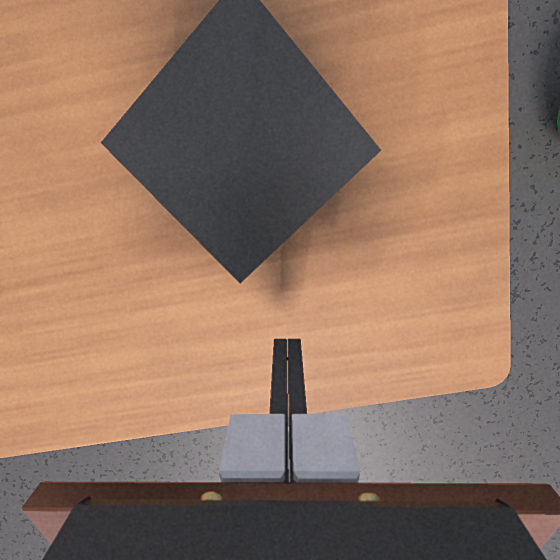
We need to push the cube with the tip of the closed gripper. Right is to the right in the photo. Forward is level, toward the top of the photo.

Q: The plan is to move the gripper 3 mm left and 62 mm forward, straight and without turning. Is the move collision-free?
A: No

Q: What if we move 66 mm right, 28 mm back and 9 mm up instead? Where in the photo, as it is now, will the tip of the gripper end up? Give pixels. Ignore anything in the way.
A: (442, 426)

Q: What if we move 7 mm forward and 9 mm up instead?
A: (287, 348)
